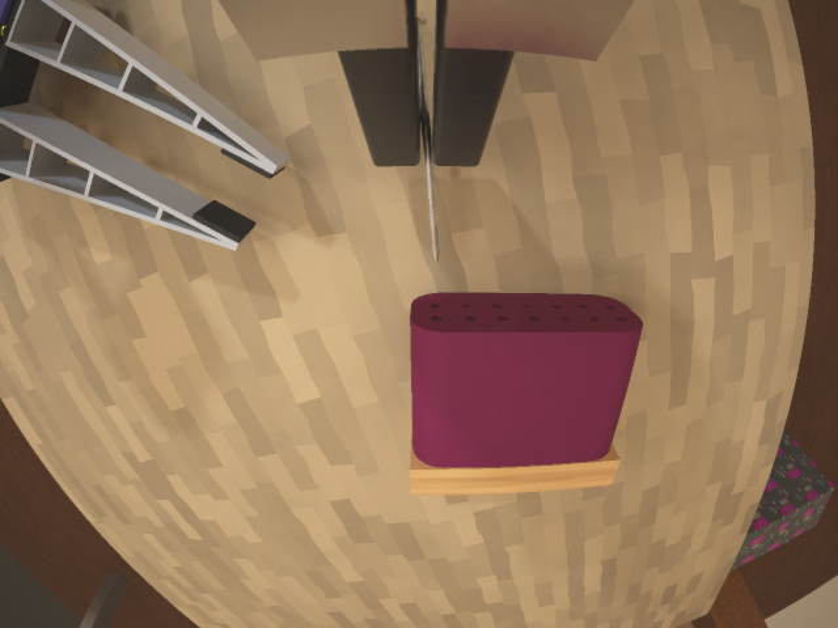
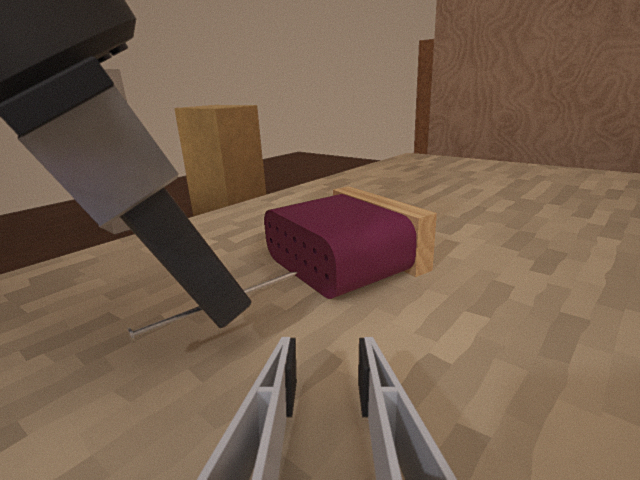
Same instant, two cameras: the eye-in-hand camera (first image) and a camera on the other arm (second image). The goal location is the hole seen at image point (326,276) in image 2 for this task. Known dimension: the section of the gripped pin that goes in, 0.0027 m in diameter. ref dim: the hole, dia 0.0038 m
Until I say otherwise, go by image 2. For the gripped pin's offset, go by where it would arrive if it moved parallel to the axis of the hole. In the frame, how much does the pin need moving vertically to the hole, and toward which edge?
6.7 mm, toward the bottom edge
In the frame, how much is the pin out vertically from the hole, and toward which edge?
6.7 mm, toward the top edge
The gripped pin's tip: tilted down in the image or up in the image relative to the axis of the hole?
up
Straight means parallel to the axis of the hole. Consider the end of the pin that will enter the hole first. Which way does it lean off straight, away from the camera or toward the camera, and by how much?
Away from the camera, 3.9°
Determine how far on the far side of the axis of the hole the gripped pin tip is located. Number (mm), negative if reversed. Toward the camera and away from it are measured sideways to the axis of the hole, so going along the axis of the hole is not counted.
-4.2
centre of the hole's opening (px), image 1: (436, 305)
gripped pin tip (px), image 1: (436, 264)
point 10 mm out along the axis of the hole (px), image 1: (436, 278)
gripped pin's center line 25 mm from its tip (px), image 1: (430, 184)
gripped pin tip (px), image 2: (296, 272)
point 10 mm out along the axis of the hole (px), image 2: (310, 282)
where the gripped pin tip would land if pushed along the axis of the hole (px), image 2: (326, 263)
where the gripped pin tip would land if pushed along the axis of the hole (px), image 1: (436, 314)
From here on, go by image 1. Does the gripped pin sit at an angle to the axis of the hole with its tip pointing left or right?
right
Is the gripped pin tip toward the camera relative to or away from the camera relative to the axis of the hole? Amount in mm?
7.9 mm toward
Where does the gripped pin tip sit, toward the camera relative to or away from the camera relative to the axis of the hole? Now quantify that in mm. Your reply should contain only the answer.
7.9 mm toward
